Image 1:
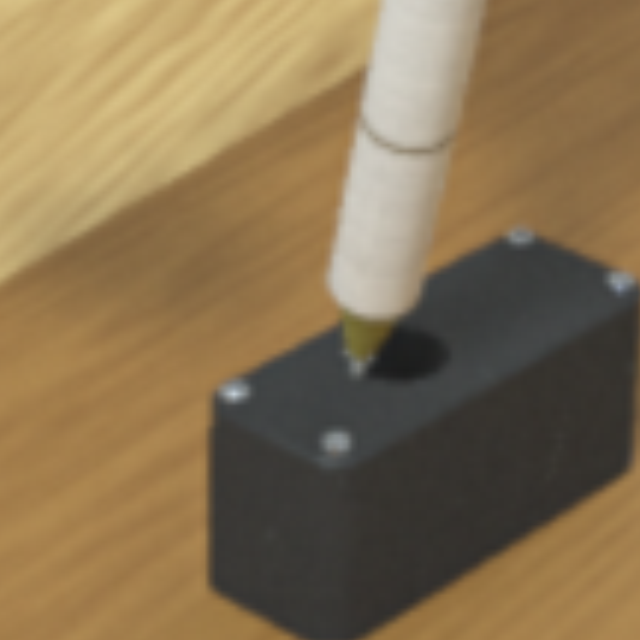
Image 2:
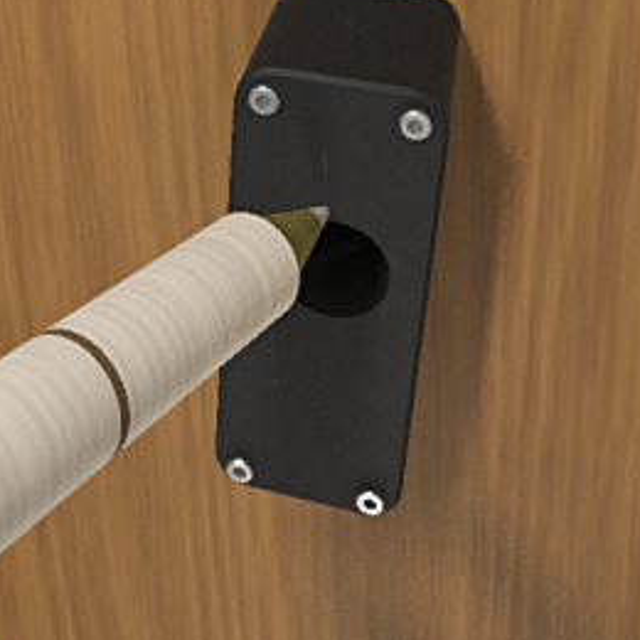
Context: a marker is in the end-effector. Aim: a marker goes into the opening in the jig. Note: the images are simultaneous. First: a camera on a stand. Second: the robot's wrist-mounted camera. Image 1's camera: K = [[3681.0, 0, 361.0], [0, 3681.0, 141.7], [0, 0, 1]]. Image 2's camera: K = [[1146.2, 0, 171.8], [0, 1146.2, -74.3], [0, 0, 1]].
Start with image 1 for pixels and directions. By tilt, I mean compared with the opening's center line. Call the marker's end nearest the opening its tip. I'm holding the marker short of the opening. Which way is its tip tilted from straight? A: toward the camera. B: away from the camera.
B
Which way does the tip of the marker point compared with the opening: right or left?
Left
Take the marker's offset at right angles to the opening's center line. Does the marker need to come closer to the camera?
No.
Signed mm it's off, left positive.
7.4 mm
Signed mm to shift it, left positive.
-7.4 mm
